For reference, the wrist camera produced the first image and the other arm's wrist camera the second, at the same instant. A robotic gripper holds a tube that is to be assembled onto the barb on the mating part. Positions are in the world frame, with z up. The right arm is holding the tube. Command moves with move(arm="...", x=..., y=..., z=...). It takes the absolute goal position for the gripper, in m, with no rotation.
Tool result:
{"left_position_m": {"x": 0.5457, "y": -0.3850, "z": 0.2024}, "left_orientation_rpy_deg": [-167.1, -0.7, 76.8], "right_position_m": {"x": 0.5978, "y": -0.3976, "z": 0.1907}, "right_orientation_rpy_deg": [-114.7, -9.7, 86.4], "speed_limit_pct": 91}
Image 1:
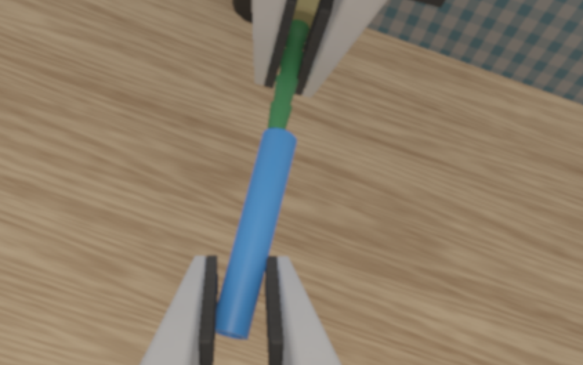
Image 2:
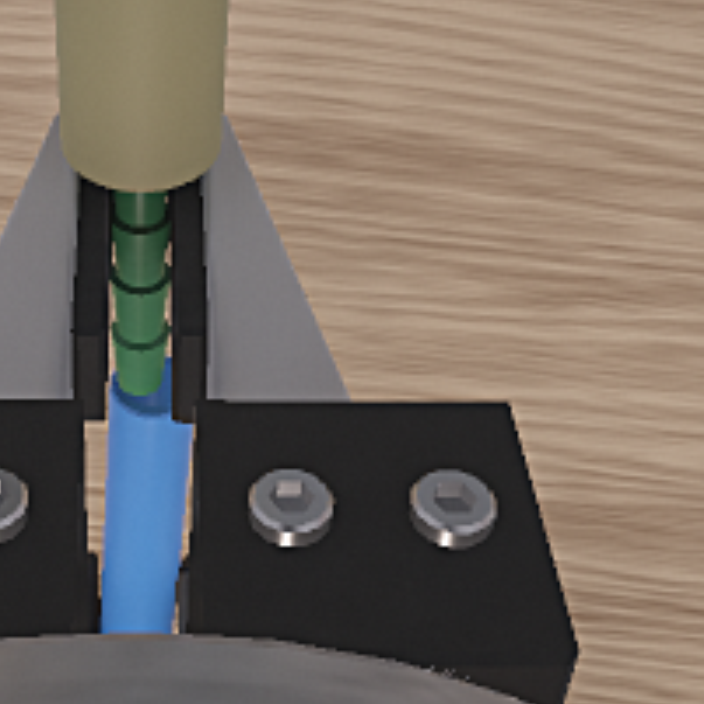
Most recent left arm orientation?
[-167.1, -0.7, 76.8]

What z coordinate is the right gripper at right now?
0.1907 m
